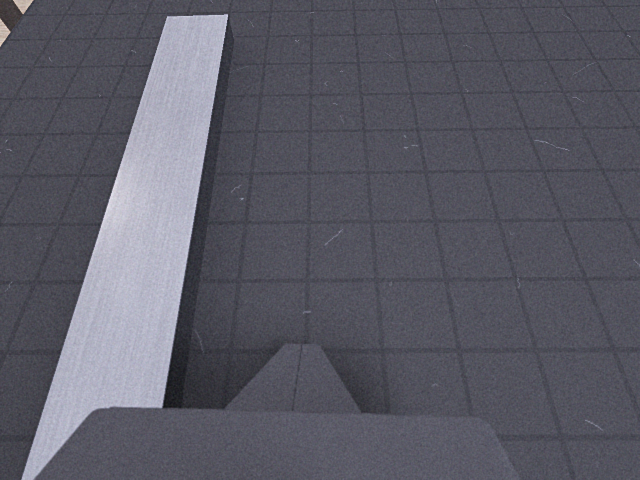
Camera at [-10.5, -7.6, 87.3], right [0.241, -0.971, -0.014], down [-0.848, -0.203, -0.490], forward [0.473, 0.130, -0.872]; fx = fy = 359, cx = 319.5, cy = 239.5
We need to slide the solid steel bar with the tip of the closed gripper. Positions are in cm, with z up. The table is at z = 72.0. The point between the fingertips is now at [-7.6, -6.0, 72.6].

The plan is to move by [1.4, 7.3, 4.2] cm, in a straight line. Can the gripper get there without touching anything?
Yes.
